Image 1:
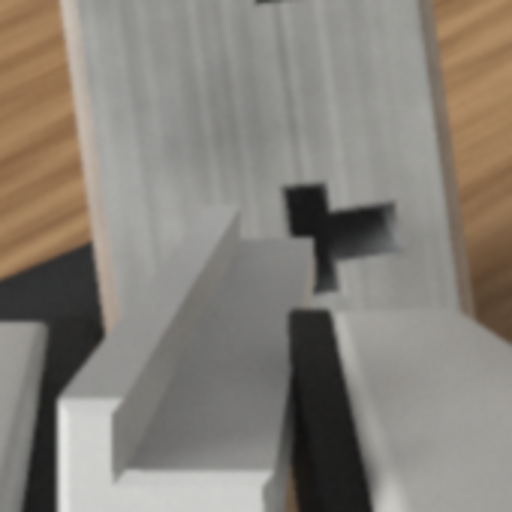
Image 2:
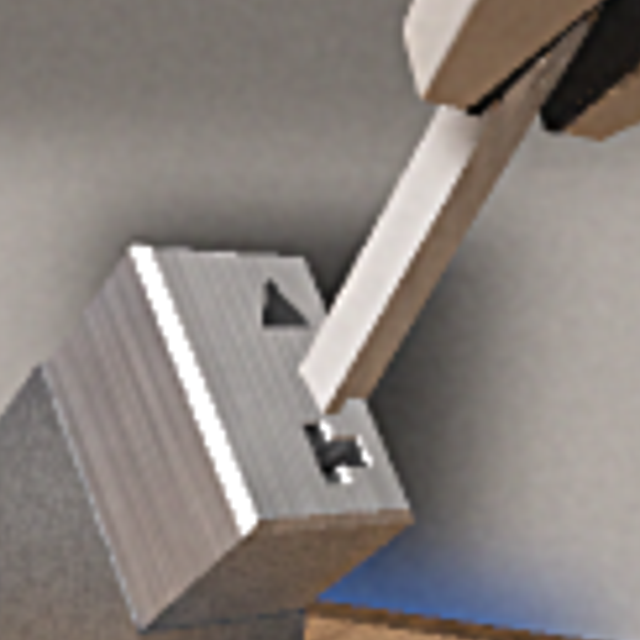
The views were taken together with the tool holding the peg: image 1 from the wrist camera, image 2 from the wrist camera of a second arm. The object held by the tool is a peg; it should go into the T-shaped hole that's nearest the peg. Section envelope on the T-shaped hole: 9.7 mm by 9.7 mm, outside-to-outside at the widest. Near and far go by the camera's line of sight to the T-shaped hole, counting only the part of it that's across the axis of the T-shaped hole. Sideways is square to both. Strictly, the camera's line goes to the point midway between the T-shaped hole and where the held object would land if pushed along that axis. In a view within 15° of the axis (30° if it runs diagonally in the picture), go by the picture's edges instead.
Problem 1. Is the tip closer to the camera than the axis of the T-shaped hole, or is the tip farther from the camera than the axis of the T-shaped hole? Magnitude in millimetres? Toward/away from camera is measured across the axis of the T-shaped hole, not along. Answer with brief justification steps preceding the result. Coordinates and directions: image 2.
Image 2: tip at x=335, y=394, T-shaped hole at x=340, y=451
Image 1: tip at x=262, y=258, T-shaped hole at x=345, y=237
Let g be the gap along the axis, d the offset away from image 2's camera, and s the offset downward in image 2
s ≈ -6.5 mm
In image 2 it looks 4.7 mm out along the axis: 0.78 g + 0.63 d + 0.01 s = 4.7
In image 1 it looks -7.0 mm across the axis (right is positive): 0.97 d + 0.23 s = -7.0
Solving: g = 10.7 mm, d = -5.7 mm
Answer: closer, 5.7 mm
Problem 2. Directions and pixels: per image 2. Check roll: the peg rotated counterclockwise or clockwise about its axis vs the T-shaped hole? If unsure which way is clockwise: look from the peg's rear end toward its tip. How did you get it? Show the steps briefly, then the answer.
Across its tip, its midline runs from x=312, y=394 to x=357, y=393
Matched to the T-shaped hole, that would run from x=313, y=396 to x=356, y=391
So it's rolled about 6° clockwise
Answer: clockwise
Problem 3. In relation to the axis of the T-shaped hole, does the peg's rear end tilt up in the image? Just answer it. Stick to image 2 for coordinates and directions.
yes
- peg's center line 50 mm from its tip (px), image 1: x=208, y=403
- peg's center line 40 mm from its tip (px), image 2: x=477, y=146
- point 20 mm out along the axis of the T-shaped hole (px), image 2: x=426, y=373
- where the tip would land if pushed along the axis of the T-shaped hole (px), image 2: x=291, y=435
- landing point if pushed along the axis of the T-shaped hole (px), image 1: x=251, y=217
